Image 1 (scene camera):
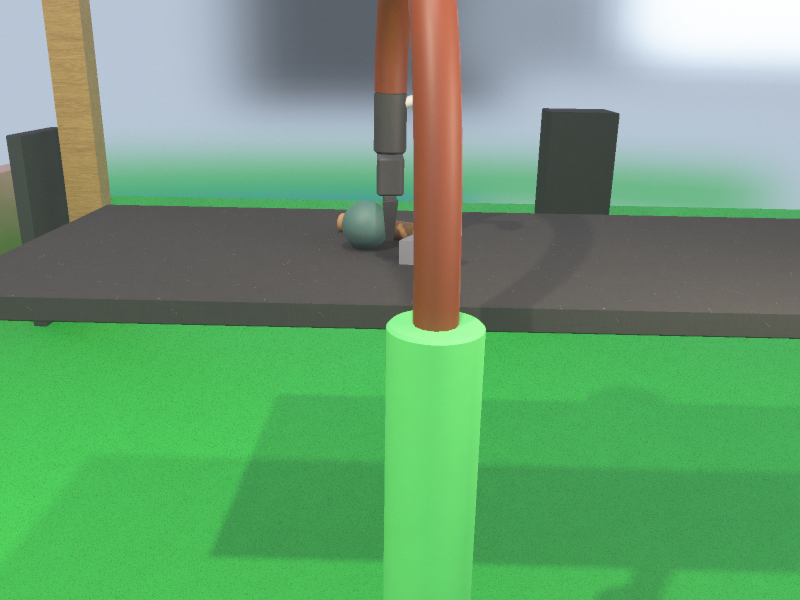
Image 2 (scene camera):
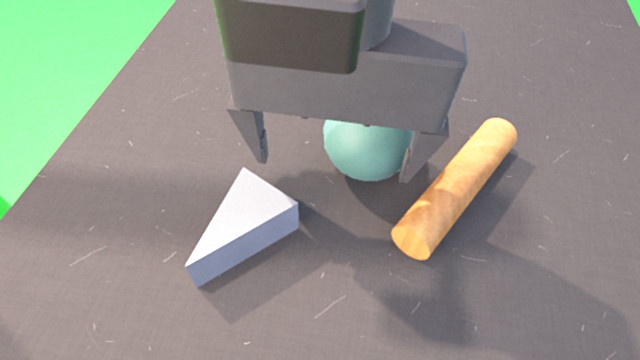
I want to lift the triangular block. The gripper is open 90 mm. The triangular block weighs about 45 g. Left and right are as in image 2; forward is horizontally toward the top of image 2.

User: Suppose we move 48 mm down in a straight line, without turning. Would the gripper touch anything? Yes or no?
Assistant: Yes
